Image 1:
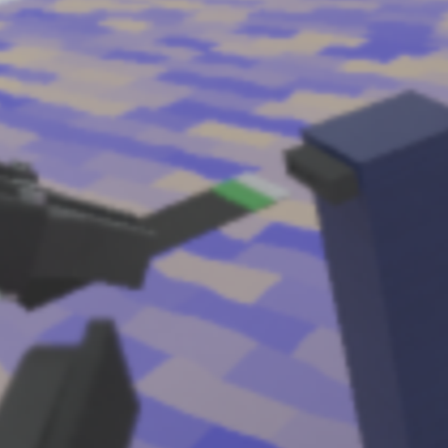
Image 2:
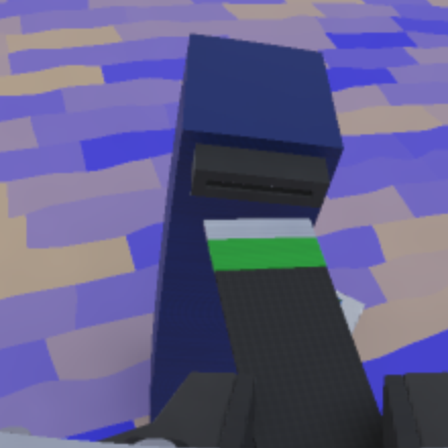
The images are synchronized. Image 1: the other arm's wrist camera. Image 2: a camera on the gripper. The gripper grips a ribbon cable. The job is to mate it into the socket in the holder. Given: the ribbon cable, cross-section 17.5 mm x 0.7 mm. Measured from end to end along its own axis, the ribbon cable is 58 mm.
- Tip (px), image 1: (269, 183)
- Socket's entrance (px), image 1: (307, 177)
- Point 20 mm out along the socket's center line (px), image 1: (224, 209)
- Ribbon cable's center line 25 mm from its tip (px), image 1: (168, 227)
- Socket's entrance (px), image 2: (260, 189)
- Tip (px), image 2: (257, 220)
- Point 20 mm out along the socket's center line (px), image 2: (267, 284)
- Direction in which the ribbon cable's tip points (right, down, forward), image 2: [-0.27, -0.72, 0.63]
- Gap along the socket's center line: 8.5 mm
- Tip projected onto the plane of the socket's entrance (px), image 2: (255, 182)
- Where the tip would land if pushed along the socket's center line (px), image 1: (303, 170)
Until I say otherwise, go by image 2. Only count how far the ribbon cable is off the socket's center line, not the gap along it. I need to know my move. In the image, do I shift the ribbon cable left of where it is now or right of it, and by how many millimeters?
Right of it, 0.8 mm
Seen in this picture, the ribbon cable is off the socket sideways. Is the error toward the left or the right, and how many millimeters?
Toward the left, 0.8 mm
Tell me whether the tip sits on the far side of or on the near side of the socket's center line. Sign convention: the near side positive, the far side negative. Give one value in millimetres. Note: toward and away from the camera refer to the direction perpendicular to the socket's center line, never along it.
1.6
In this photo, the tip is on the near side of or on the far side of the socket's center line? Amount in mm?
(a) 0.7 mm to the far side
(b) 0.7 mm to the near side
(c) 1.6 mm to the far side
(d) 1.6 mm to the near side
d
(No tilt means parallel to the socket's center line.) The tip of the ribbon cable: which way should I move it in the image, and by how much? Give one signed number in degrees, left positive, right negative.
-9.1°
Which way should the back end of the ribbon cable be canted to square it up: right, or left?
It should be canted left.
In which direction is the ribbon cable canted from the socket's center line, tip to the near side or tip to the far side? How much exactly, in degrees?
Near side, 0.5°
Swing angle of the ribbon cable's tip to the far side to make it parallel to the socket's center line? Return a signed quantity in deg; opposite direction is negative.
0.5
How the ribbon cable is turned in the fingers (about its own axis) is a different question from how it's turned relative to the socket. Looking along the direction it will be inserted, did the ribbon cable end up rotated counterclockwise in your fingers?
No
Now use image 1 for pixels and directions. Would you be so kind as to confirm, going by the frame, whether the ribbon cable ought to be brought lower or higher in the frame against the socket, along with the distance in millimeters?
Lower, 1.7 mm
